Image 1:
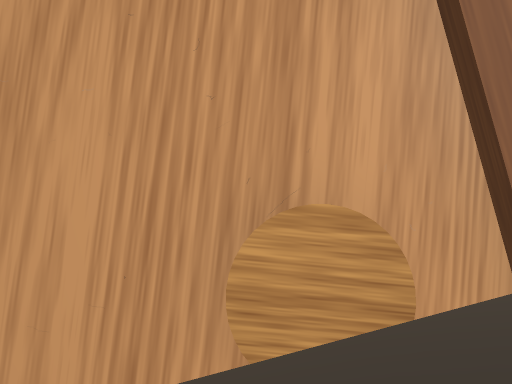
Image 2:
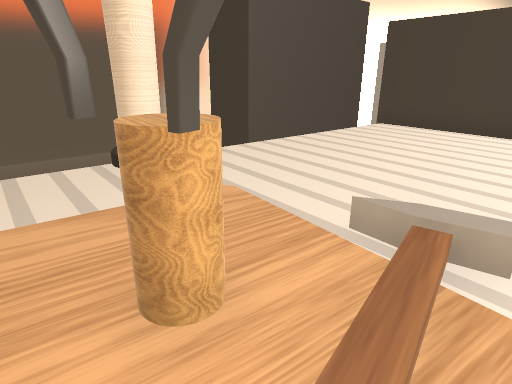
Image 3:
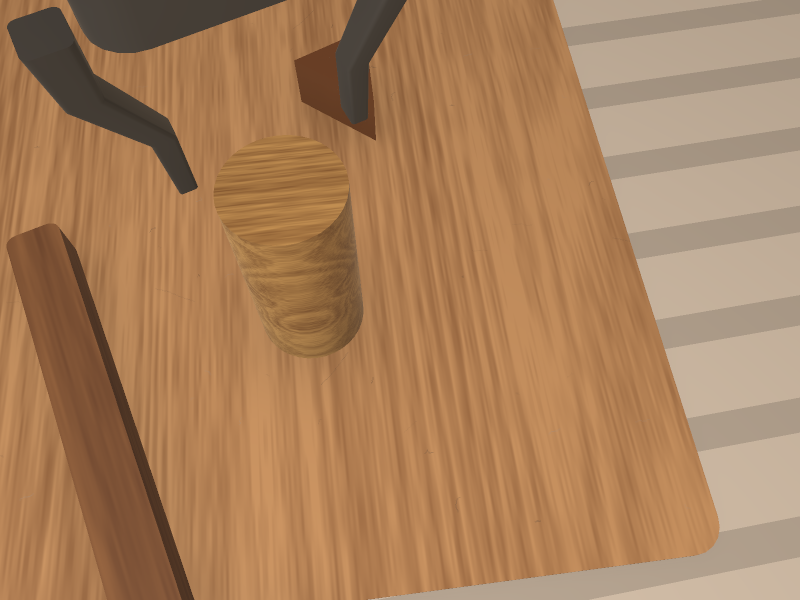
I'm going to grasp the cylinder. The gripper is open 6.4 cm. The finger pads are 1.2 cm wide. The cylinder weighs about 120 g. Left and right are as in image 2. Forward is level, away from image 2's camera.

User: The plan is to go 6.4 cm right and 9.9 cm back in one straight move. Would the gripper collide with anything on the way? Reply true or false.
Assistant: false
